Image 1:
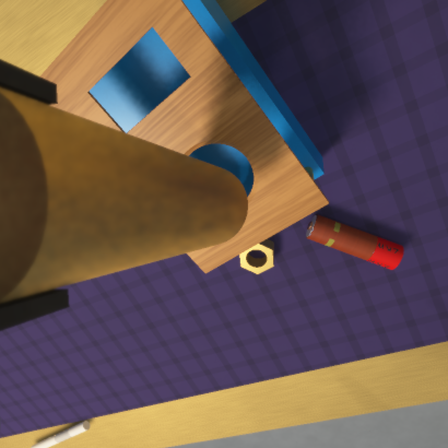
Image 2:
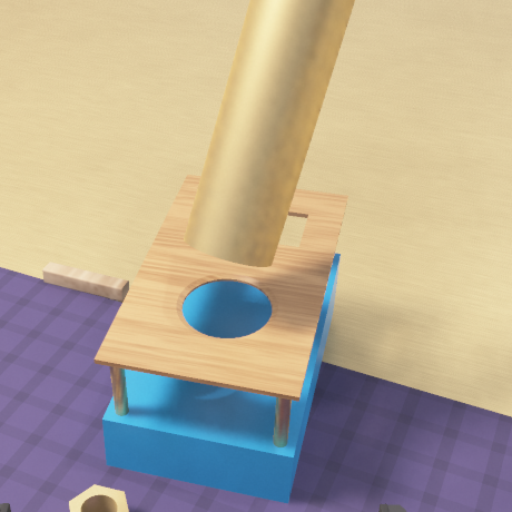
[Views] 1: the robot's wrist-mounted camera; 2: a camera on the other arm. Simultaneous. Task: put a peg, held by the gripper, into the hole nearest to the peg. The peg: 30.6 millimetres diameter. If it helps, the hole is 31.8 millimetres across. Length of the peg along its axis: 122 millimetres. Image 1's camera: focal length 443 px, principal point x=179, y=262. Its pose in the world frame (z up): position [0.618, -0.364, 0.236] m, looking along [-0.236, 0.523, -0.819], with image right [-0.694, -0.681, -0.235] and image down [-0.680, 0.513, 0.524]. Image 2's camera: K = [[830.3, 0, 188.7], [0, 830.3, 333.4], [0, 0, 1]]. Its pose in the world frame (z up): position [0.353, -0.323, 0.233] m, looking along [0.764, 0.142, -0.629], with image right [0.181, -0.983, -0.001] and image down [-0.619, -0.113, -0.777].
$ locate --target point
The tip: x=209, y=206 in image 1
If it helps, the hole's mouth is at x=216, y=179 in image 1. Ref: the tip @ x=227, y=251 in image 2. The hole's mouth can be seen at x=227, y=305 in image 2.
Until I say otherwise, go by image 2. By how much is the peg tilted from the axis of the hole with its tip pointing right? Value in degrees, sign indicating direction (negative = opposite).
-16
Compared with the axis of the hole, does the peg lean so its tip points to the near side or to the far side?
Near side
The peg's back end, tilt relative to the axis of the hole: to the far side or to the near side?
Far side
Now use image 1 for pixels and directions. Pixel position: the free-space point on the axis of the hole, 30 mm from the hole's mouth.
x=207, y=213
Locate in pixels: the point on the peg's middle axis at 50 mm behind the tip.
x=160, y=204
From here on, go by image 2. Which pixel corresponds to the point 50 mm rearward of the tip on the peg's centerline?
x=272, y=100
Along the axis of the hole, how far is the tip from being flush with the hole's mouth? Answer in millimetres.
24.0 mm
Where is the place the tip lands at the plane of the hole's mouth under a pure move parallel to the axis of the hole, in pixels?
x=227, y=305
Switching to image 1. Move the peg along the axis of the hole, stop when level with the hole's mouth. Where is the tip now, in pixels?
x=216, y=179
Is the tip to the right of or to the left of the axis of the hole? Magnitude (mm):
0.0 mm
